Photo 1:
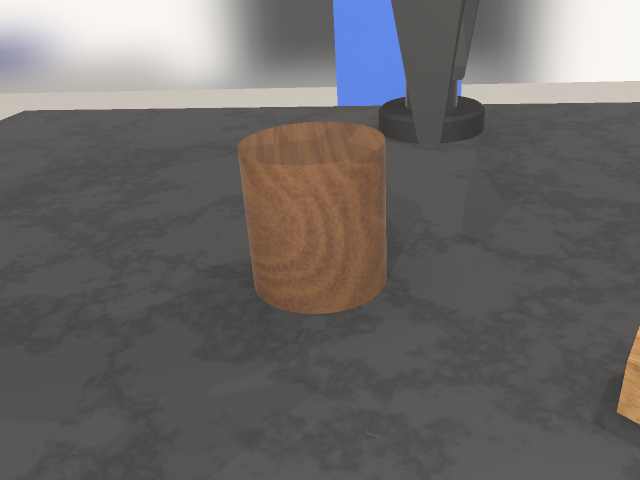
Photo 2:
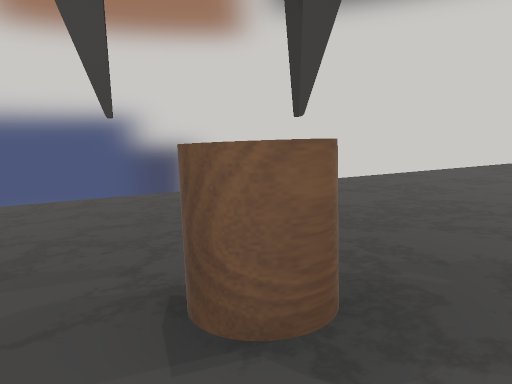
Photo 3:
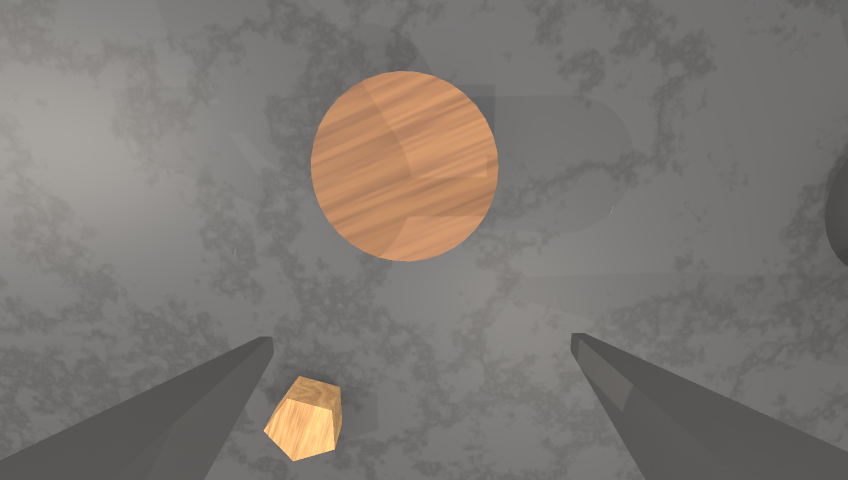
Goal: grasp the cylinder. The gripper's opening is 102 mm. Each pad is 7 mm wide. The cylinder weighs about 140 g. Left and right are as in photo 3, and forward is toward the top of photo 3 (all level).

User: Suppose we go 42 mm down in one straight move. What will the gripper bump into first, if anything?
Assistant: Nothing
